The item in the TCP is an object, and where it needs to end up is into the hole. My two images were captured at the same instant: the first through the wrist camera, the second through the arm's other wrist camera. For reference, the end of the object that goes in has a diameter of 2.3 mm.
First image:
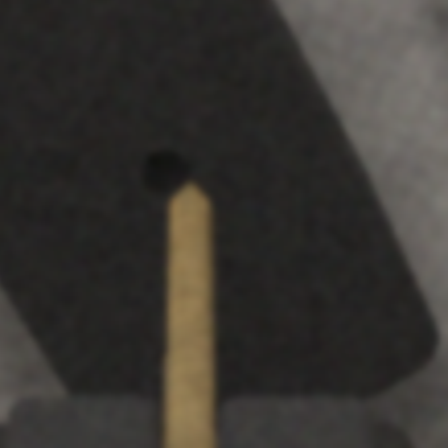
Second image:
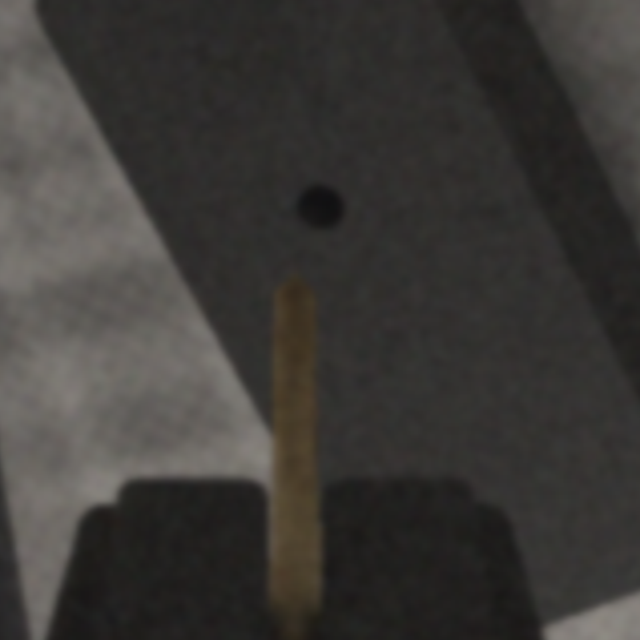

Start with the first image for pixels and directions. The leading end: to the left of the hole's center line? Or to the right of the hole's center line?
right
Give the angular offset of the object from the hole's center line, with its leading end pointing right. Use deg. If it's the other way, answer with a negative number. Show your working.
Leading end at [190, 185]
30 mm back along its center line: [190, 444]
If it were straight, that would be at [267, 442]
The difference has a component of 74.6 px left
At about 21.43 px/mm, that's 74.6 / 21.43 = 3.5 mm
Its tail end leans asin(3.5 / 30) = 7° that way, so its leading end points right
=> 7
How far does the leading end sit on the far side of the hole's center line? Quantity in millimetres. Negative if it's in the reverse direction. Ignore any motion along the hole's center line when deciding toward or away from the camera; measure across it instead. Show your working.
The first image: leading end at [190, 185], hole at [164, 172]
The second image: leading end at [295, 275], hole at [320, 207]
Let g be the gap along the axis, d the offset away from the first image's camera, and s the offset to the right in the first image
s ≈ 1.2 mm
In the first image it looks 1.1 mm out along the axis: 0.41 g + 0.91 d - 0.01 s = 1.1
In the second image it looks 4.2 mm out along the axis: 0.39 g - 0.8 d + 0.45 s = 4.2
Solving: g = 6.2 mm, d = -1.6 mm
=> -1.6
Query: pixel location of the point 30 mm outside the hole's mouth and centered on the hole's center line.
[232, 414]
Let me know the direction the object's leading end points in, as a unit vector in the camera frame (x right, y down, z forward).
[0.00, -0.39, 0.92]
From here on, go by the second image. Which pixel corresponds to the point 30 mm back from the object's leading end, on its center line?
[295, 529]
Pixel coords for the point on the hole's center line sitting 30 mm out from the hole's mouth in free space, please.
[253, 436]
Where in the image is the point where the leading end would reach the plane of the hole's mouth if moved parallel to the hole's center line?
[307, 234]
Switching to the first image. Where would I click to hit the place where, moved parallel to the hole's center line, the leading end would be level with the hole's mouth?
[177, 144]
